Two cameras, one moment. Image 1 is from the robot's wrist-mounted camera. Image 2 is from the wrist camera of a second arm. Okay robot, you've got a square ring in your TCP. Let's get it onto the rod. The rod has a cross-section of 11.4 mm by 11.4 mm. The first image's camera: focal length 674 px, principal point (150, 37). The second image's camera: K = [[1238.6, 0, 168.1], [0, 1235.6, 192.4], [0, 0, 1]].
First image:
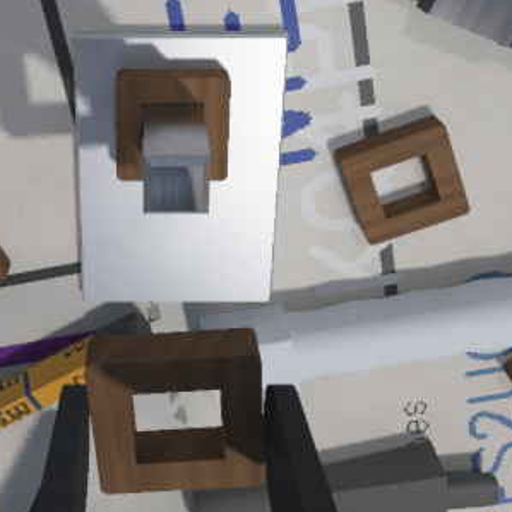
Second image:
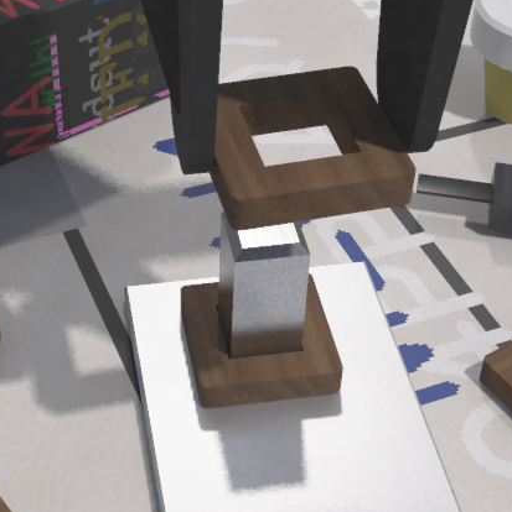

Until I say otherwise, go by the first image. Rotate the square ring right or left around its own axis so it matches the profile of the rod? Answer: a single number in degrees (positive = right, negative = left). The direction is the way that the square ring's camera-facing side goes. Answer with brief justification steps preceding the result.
Across its leading end, its midline runs from (95, 400) to (257, 390)
Matched to the rod, that would run from (95, 395) to (257, 395)
So it's rolled about 4° left
Answer: +4
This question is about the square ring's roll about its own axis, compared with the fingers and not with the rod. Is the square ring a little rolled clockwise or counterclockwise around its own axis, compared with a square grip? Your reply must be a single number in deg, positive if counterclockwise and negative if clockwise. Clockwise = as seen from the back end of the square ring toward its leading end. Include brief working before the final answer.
Across its leading end, its midline runs from (95, 400) to (257, 390)
Square in the fingers, that would run from (95, 395) to (257, 395)
So it's rolled about 4° counterclockwise
Answer: +4
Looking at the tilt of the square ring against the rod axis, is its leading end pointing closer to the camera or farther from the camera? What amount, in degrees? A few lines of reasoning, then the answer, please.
If it were straight, the square ring would be seen about 46° from end-on
It's seen about 47° from end-on
Its back end leans 47 - 46 = 1° farther from the camera, so its leading end points closer to the camera
Answer: 1° closer
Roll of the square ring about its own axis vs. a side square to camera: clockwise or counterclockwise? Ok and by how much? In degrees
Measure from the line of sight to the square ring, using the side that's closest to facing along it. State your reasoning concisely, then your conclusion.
Across its leading end, its midline runs from (95, 400) to (257, 390)
Square to the camera, that would run from (95, 398) to (257, 392)
So it's rolled about 2° counterclockwise
Answer: 2° counterclockwise
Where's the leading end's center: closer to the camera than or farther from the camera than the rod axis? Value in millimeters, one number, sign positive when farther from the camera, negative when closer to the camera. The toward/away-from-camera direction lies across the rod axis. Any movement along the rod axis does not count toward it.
+17.0
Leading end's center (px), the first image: (176, 395)
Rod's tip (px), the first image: (176, 188)
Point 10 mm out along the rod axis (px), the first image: (179, 222)
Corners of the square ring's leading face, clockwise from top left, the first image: (86, 335), (255, 325), (259, 451), (103, 460)
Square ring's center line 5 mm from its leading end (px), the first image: (177, 426)
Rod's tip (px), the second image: (265, 226)
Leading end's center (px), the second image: (295, 160)
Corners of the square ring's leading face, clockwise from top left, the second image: (187, 119), (351, 96), (413, 205), (232, 234)
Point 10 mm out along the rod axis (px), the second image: (268, 175)
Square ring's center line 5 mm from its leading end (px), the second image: (298, 129)
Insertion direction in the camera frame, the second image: [0.00, 0.76, 0.65]
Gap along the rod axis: 26.4 mm
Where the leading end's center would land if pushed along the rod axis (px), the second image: (284, 306)
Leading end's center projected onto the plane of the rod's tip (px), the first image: (170, 273)
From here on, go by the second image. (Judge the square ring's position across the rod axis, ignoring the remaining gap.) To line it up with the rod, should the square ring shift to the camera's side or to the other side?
the other side
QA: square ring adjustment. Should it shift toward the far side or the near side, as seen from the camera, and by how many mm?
Far side, 16.7 mm
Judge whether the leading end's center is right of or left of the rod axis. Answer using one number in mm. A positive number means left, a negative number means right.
-3.6
